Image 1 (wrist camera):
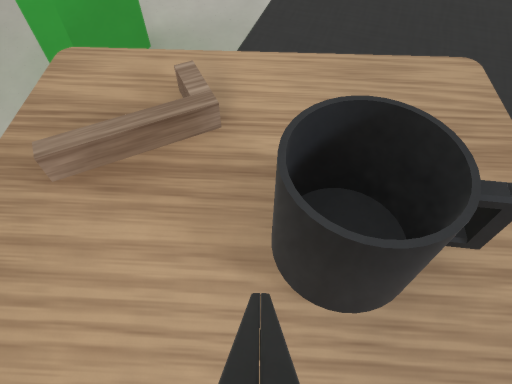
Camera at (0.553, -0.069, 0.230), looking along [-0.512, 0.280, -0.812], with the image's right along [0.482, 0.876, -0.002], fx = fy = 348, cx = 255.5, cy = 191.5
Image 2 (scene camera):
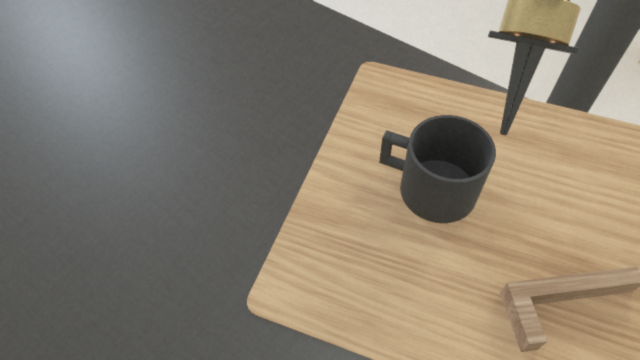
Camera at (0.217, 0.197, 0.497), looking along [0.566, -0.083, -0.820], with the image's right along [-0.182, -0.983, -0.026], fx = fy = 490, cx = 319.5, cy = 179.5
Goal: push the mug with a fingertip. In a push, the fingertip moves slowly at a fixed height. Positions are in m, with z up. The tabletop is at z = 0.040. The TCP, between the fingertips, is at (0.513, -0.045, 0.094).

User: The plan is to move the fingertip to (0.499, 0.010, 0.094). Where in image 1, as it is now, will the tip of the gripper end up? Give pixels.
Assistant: (348, 214)

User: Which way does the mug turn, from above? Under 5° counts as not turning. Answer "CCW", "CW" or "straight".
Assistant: straight

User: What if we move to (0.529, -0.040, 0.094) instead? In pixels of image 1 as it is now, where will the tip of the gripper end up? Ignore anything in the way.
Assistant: (290, 326)

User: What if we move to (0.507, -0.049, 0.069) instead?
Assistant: (244, 307)

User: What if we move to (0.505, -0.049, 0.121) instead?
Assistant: (236, 255)

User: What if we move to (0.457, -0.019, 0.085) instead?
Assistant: (249, 186)

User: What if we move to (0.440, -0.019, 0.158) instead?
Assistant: (226, 38)

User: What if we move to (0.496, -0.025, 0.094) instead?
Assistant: (280, 242)

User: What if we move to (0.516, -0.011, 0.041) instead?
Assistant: (315, 304)

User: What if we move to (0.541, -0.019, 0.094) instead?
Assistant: (355, 327)
